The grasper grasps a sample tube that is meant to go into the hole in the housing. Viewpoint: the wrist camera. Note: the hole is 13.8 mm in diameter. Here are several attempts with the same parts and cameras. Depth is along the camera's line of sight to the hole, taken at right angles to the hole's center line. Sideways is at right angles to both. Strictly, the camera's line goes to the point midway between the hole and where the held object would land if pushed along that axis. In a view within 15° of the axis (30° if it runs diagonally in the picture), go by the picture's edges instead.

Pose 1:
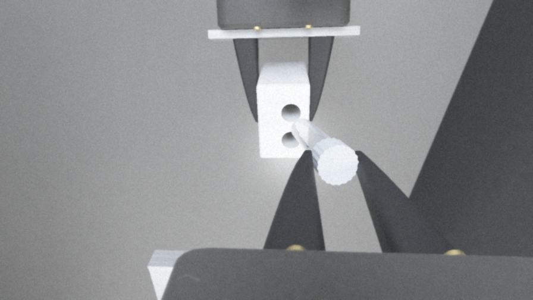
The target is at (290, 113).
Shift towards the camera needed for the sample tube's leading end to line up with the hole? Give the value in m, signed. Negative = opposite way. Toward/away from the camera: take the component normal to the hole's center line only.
-0.002
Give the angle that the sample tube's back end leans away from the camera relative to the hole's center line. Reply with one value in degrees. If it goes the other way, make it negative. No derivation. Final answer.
-14
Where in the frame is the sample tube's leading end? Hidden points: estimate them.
(301, 128)
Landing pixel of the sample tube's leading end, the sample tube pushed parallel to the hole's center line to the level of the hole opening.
(299, 109)

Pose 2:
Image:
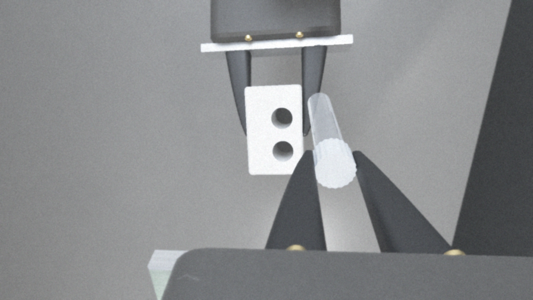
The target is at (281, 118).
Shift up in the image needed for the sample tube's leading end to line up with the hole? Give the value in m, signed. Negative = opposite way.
-0.010
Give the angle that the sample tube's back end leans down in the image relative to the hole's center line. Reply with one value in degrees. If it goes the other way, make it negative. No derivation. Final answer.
19
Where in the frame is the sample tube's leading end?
(318, 102)
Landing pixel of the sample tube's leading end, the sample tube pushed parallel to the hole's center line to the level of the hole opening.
(318, 102)

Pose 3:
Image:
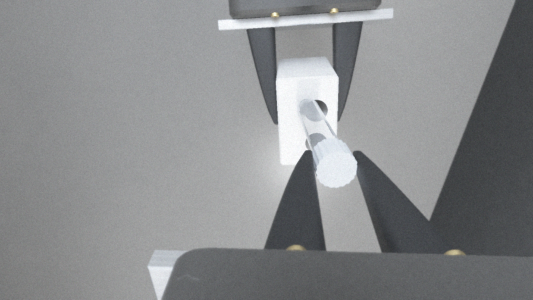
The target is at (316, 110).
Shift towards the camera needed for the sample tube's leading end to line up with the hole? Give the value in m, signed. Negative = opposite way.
-0.003
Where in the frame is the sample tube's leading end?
(307, 108)
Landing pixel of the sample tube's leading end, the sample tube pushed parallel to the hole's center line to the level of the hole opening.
(307, 108)

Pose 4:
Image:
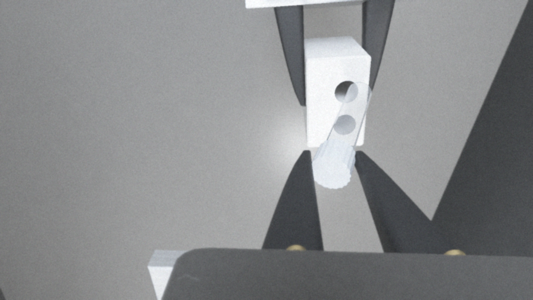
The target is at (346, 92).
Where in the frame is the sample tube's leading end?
(359, 92)
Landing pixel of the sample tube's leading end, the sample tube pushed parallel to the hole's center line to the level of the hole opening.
(357, 87)

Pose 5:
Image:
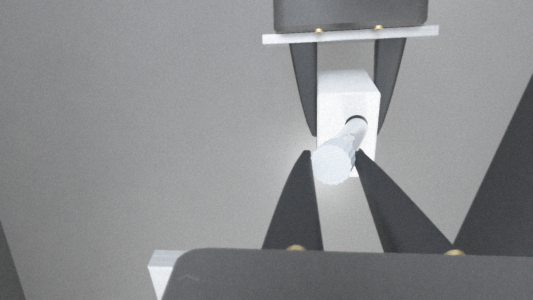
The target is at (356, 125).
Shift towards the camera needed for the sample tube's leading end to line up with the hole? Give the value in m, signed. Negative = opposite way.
0.000
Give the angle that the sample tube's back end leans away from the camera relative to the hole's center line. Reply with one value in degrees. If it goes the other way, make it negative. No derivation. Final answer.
-16
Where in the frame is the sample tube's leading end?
(356, 128)
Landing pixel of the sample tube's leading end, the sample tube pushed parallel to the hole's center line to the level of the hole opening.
(355, 125)

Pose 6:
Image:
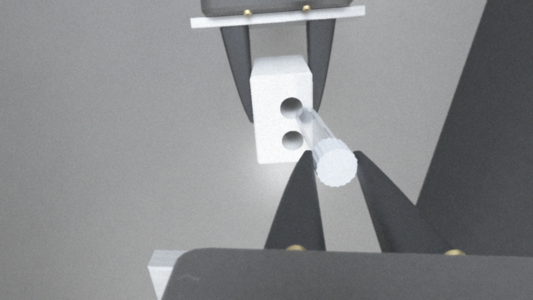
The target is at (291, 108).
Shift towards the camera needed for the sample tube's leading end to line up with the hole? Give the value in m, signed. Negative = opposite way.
0.007
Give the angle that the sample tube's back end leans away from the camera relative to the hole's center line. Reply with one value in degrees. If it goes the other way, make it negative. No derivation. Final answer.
-3
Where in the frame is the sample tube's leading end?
(305, 116)
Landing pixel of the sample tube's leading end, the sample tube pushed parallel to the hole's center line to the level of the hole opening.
(305, 116)

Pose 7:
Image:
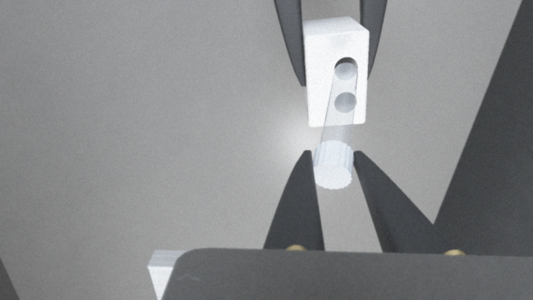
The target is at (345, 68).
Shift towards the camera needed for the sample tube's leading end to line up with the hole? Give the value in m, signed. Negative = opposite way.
-0.003
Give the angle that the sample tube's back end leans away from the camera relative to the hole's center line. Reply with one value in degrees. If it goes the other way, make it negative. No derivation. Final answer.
9
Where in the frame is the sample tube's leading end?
(346, 72)
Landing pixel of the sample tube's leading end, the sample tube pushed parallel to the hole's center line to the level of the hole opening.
(341, 65)

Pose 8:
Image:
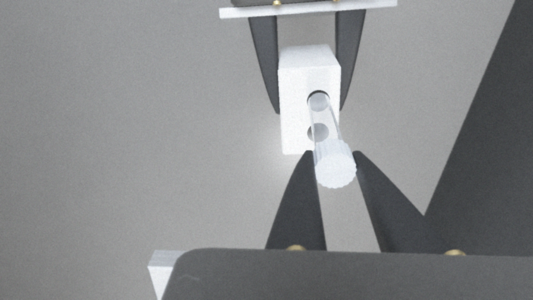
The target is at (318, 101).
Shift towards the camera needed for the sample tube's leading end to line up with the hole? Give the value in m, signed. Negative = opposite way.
0.000
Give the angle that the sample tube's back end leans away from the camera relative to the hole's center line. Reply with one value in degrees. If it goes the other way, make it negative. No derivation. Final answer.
0
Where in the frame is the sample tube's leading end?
(318, 102)
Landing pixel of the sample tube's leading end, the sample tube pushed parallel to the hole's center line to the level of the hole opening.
(318, 101)
